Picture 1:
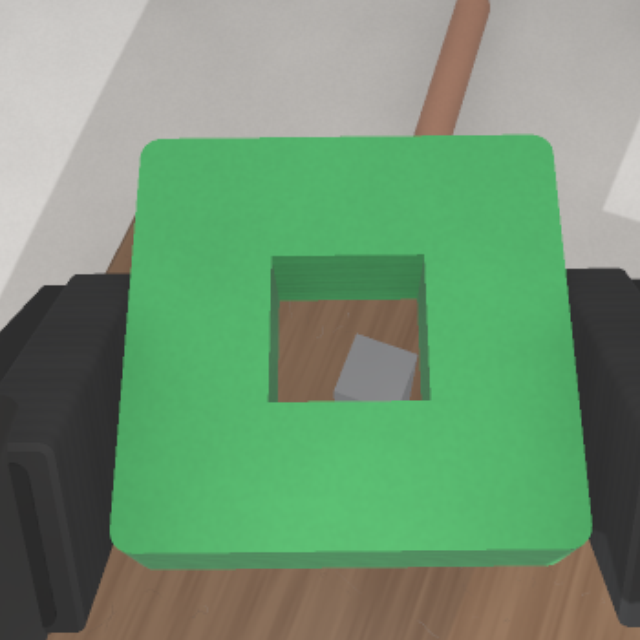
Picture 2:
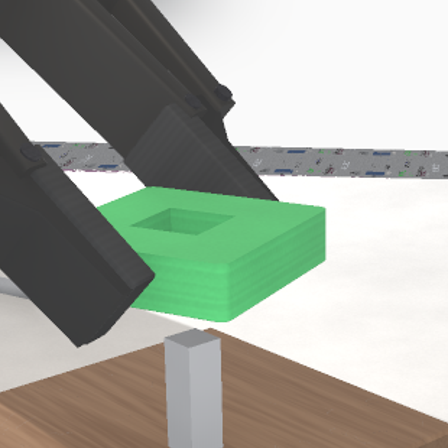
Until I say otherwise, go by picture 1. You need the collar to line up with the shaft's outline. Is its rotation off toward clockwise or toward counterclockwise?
It's off toward counterclockwise.
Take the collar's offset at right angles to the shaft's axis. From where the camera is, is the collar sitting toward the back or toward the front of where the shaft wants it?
front
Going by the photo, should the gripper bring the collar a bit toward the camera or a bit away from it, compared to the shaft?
A bit away from the camera, 4 mm.
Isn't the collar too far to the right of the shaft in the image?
No
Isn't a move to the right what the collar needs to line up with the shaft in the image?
Yes
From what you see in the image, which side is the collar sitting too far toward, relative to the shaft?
The left
